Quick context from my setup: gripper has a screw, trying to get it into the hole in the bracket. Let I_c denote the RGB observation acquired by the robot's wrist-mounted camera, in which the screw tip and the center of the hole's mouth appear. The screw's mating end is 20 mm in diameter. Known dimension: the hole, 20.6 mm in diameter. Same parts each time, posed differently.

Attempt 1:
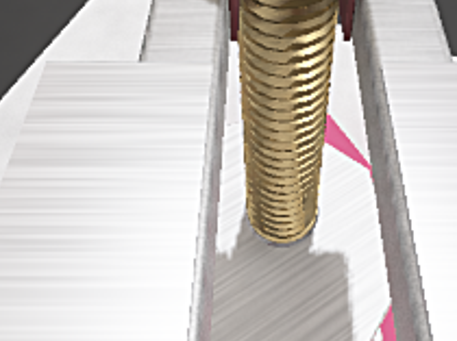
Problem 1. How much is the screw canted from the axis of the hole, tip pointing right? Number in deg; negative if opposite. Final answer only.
0
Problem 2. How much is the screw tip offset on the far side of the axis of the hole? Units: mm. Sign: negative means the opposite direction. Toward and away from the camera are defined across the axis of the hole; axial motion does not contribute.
0.0

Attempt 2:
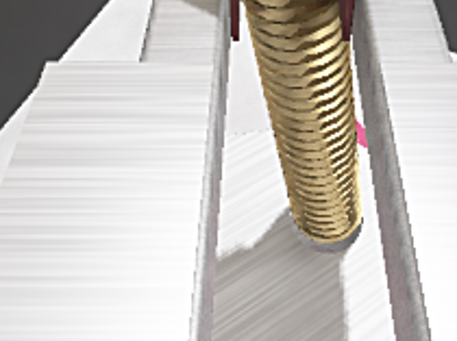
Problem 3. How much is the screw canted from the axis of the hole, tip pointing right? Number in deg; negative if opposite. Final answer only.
8
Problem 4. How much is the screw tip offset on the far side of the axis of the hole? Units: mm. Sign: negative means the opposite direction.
0.0

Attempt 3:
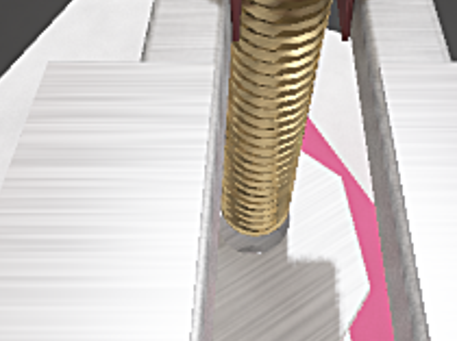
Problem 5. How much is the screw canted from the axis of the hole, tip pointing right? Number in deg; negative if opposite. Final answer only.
-3
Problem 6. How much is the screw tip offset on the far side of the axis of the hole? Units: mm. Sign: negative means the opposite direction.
2.1

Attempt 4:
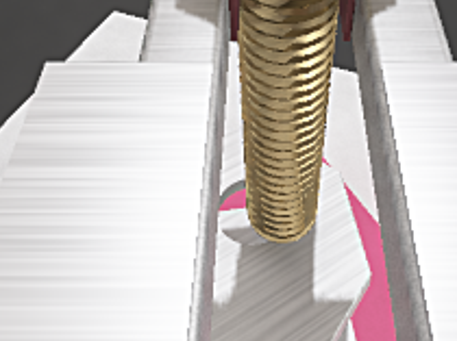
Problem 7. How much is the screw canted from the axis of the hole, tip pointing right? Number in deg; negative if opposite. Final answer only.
0
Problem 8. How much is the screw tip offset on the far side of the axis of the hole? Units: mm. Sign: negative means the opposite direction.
-0.8

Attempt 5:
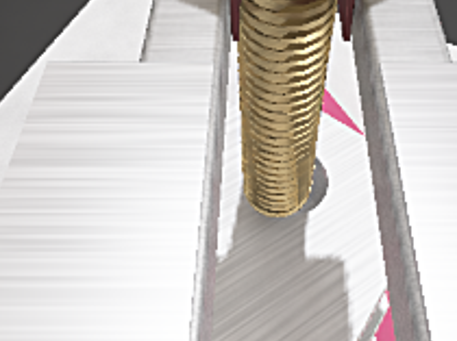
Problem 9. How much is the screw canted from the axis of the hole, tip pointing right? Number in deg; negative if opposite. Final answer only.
-1
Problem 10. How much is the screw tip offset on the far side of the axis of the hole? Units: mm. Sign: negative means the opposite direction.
-2.0

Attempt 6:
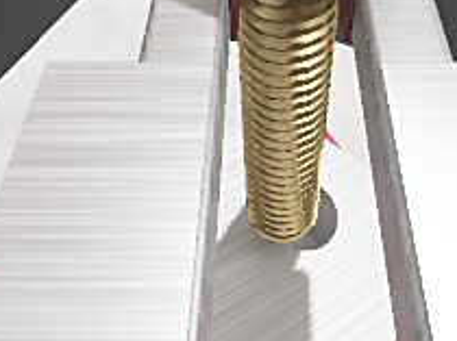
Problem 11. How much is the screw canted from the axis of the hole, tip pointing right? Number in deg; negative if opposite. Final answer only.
5
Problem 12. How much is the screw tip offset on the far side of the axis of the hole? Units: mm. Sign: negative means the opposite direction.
-1.5

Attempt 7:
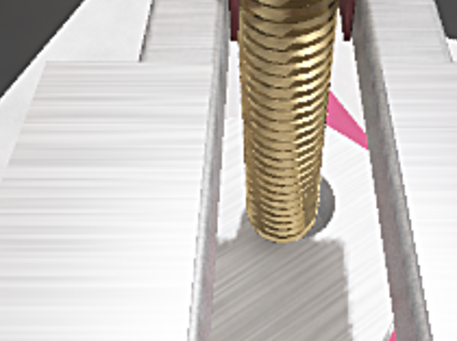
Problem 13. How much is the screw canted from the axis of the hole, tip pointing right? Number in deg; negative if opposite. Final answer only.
0
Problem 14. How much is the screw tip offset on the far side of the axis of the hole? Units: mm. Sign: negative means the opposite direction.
-2.9

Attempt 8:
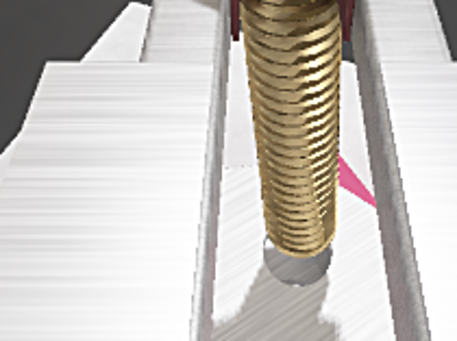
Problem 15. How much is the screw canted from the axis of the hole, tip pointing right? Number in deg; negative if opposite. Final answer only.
3
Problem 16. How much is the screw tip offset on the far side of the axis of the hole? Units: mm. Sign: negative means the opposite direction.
-2.6
